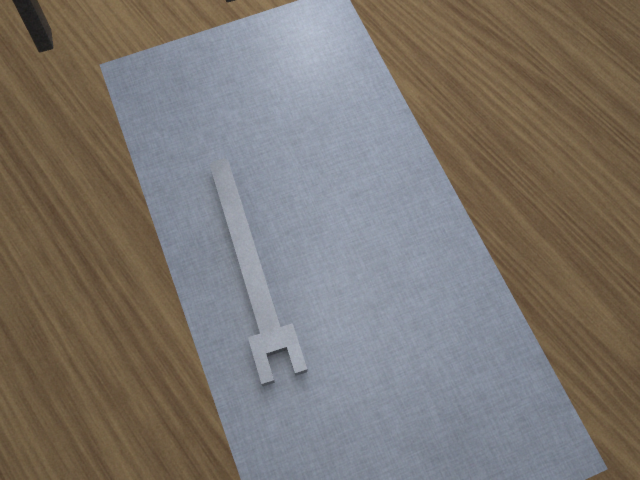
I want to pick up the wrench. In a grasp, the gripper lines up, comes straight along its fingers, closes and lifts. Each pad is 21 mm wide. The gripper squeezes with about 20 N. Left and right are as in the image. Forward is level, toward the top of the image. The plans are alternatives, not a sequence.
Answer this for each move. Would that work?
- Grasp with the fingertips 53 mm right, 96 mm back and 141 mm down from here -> Yes
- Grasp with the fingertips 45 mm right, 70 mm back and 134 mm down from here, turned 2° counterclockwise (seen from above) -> No
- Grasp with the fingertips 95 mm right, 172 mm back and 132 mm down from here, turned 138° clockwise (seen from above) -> No
